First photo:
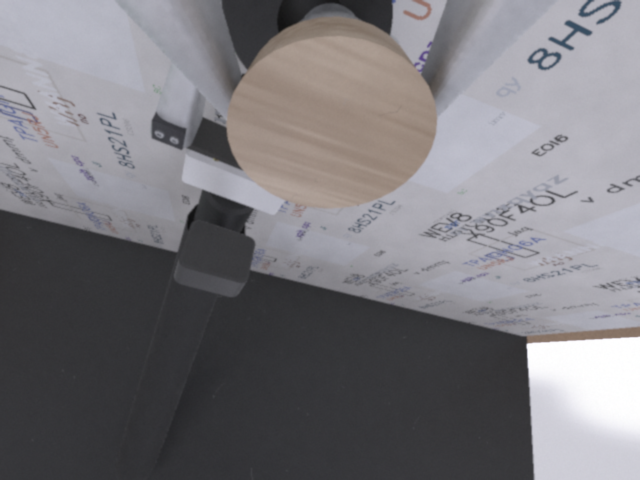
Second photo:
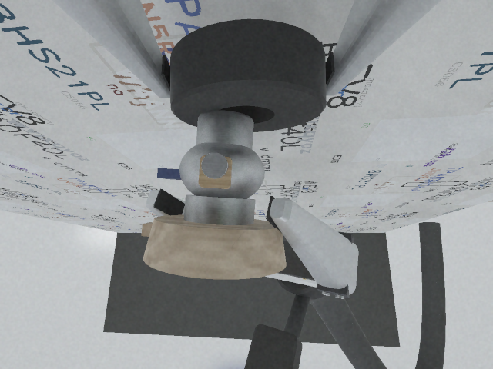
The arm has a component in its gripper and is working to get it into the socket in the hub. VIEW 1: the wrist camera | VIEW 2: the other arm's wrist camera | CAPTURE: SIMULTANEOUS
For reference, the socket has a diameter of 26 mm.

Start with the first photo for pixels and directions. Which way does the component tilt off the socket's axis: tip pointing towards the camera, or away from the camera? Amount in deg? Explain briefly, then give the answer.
Tip at (329, 37)
50 mm back along its center line: (330, 123)
If it were straight, that would be at (318, 117)
The difference has a component of 3.2 px away from the camera
At about 2.94 px/mm, that's 3.2 / 2.94 = 1.1 mm
Its rear end leans asin(1.1 / 50) = 1° that way, so its tip points towards the camera
Final answer: towards, 1 degree

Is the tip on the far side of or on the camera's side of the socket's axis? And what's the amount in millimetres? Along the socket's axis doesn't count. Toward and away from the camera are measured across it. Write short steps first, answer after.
The first photo: tip at (329, 37), socket at (311, 26)
The second photo: tip at (226, 118), socket at (244, 116)
Let g be the gap along the axis, d the offset away from the first photo's camera, and s the offset to the right in the first photo
s ≈ 7.3 mm
In the first photo it looks 1.8 mm out along the axis: 0.39 g + 0.92 d - 0.06 s = 1.8
In the second photo it looks 1.0 mm out along the axis: 0.96 g - 0.28 d + 0.08 s = 1.0
Solving: g = 1.0 mm, d = 2.0 mm
Final answer: far side, 2.0 mm

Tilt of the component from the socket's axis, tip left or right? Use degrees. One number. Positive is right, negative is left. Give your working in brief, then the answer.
Tip at (329, 37)
50 mm back along its center line: (330, 123)
If it were straight, that would be at (318, 117)
The difference has a component of 13.5 px right
At about 3.38 px/mm, that's 13.5 / 3.38 = 4.0 mm
Its rear end leans asin(4.0 / 50) = 5° that way, so its tip points left
Final answer: -5
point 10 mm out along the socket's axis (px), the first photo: (309, 39)
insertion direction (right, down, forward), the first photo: [0.09, -0.82, 0.57]
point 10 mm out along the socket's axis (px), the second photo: (244, 139)
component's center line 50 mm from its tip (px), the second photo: (218, 236)
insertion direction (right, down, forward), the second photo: [-0.02, -1.00, 0.03]
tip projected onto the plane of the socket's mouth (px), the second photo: (226, 116)
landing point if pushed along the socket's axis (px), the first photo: (329, 36)

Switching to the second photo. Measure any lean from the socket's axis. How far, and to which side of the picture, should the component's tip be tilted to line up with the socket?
5° to the left

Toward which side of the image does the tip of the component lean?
Right
